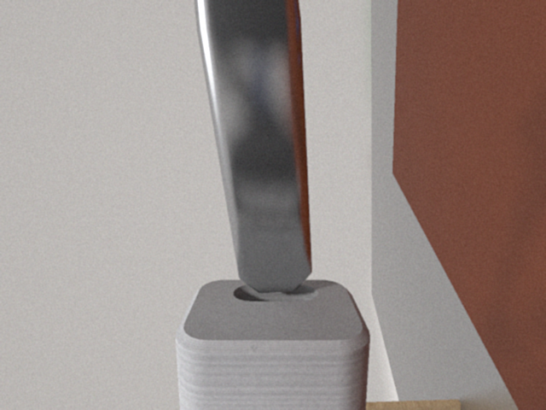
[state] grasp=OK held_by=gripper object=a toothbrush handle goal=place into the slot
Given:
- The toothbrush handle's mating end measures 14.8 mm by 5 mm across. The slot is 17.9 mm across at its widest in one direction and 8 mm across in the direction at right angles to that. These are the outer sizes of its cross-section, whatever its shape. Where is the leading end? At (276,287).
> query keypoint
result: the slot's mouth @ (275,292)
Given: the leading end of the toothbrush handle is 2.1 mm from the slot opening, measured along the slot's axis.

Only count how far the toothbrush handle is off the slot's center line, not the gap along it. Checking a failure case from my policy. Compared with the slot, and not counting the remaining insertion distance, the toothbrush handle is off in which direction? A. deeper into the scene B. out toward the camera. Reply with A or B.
B

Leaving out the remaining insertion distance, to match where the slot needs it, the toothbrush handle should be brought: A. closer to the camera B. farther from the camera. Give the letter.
B

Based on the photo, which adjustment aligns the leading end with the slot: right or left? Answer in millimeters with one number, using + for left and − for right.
0

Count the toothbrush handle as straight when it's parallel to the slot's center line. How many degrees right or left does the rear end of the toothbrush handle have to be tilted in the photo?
5° right.

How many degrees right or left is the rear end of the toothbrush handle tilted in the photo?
5° left.

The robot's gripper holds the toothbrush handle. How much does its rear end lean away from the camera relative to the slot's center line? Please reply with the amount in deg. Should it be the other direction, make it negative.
-17

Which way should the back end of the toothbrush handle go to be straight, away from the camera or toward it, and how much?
Away from the camera, 17 degrees.
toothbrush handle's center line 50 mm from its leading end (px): (247,10)
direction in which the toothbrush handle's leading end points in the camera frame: [0.09, 0.88, 0.47]
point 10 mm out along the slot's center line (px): (275,247)
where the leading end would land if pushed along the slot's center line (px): (276,296)
